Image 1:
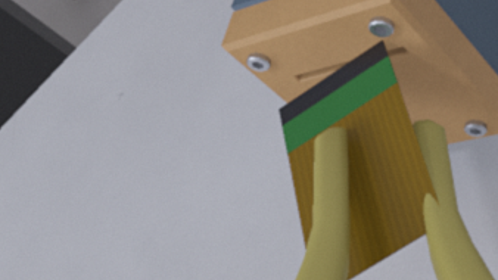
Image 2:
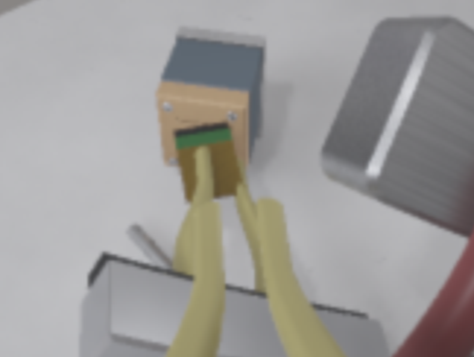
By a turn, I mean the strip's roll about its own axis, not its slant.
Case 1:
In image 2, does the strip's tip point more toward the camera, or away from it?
Away
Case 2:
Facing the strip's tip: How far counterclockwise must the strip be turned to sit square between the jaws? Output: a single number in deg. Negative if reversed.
31.8
